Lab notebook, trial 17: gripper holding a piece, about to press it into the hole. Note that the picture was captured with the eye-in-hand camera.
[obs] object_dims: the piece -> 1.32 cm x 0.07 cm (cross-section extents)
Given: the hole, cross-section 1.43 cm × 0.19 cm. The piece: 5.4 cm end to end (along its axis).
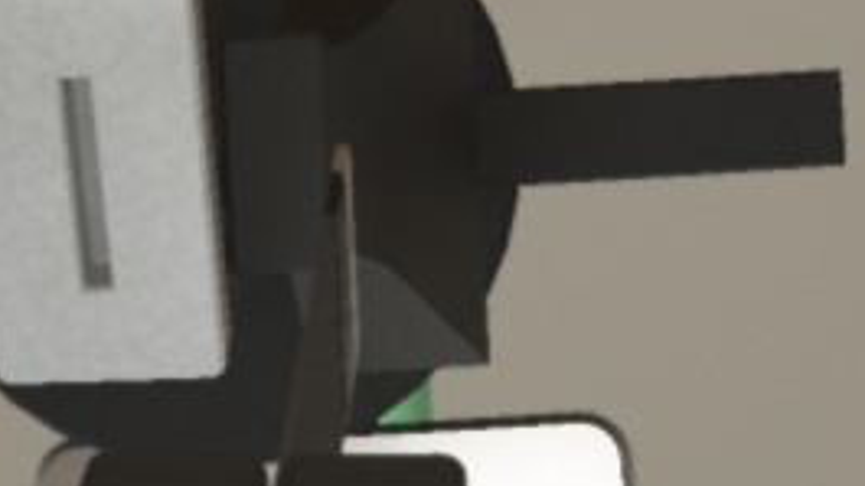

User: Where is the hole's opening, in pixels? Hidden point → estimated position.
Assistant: [86, 185]
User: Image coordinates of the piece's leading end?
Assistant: [348, 246]
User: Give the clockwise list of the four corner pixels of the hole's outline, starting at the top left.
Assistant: [59, 79], [89, 78], [112, 288], [84, 289]
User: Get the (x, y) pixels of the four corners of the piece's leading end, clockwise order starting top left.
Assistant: [337, 144], [349, 144], [359, 343], [348, 343]
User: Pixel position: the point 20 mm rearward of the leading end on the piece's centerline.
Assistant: [321, 415]
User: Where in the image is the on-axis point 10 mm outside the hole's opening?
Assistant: [61, 245]
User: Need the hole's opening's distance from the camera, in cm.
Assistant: 12.1 cm
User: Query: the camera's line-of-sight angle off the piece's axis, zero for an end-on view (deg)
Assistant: 26 degrees
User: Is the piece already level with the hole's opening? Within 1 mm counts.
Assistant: No
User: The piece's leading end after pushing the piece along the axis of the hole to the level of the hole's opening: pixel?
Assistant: [350, 201]
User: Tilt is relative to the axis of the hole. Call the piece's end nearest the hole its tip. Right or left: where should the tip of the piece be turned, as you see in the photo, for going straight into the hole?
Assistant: left
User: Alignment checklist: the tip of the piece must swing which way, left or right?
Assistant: left
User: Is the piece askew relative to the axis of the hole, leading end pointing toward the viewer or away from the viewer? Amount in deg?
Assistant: Toward, 3 degrees
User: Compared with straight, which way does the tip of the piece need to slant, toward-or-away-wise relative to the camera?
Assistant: Away from the camera
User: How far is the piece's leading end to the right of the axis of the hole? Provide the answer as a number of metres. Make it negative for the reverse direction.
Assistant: 0.0166
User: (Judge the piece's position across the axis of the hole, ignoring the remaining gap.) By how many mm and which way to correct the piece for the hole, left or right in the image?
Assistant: 16.6 mm left
